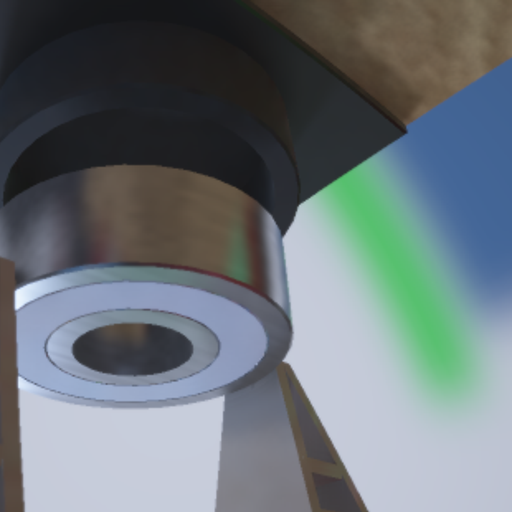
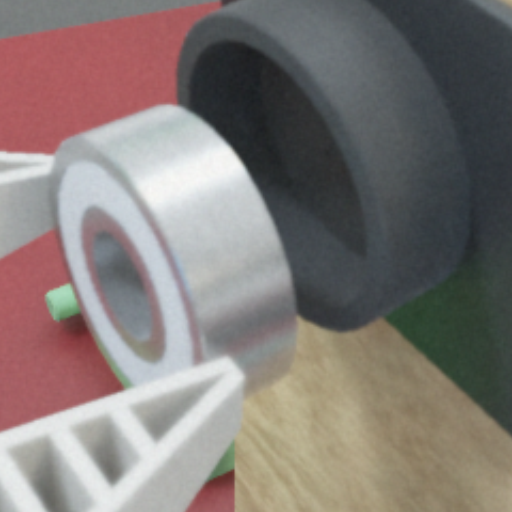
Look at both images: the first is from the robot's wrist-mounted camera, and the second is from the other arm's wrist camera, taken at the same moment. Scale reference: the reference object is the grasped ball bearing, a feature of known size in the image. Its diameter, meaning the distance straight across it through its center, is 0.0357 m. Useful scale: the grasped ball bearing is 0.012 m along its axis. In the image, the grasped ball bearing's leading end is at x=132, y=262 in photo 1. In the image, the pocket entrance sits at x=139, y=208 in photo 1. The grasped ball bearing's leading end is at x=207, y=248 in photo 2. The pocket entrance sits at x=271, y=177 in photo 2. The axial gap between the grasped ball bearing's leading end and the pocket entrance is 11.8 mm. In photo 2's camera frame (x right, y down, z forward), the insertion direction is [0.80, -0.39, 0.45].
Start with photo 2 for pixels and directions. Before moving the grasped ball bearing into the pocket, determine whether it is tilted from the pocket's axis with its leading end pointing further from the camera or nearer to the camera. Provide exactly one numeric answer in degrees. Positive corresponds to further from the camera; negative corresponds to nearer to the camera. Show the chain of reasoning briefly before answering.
If it were straight, the grasped ball bearing would be seen about 67° from end-on
It's seen about 66° from end-on
Its back end leans 67 - 66 = 1° nearer to the camera, so its leading end points further from the camera
So: +1
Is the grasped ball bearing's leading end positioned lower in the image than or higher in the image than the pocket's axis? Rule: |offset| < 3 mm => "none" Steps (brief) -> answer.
Leading end at x=207, y=248, pocket at x=271, y=177
Gap along the axis ≈ 11.8 mm
Pushed straight in, it lands at x=286, y=207
Its miss has a component of 33.5 px toward the bottom of the picture
Scale that way ≈ 8.16 px/mm
Offset = 33.5 / 8.16 = 4.1 mm
So: lower
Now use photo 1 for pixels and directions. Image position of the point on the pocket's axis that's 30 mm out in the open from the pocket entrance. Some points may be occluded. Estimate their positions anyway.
x=141, y=416
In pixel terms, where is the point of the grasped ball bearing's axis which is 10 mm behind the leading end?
x=132, y=337
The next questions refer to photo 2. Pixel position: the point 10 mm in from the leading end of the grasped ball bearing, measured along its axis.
x=134, y=279
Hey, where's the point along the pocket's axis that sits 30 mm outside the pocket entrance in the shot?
x=58, y=284
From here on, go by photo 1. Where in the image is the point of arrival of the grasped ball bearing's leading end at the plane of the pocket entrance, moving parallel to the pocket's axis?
x=132, y=188
